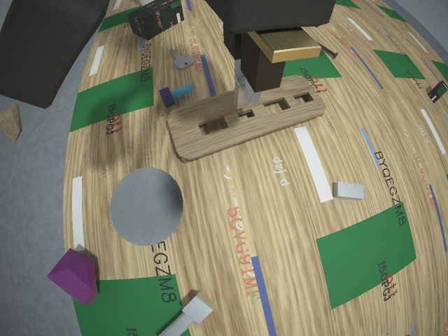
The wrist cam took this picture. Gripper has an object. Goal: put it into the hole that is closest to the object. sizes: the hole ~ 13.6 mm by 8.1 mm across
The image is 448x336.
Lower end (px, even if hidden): [243, 103]
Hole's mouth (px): [246, 114]
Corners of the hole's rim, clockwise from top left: [237, 113], [251, 108], [255, 115], [241, 120]
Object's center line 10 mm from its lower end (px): [243, 96]
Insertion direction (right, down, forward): [0.03, 0.36, 0.93]
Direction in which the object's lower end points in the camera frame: [0.01, 0.32, 0.95]
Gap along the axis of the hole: 16.6 mm
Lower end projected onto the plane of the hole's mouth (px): [242, 115]
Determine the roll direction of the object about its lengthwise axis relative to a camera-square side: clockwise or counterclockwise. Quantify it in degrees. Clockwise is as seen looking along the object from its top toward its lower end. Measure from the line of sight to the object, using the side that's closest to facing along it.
27.0° counterclockwise
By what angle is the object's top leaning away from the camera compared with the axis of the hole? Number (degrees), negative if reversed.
-2.3
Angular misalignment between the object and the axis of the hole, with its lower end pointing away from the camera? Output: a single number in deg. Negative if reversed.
2.3
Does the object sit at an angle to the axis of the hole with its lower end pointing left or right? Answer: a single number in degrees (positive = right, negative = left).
-1.3
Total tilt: 2.6°
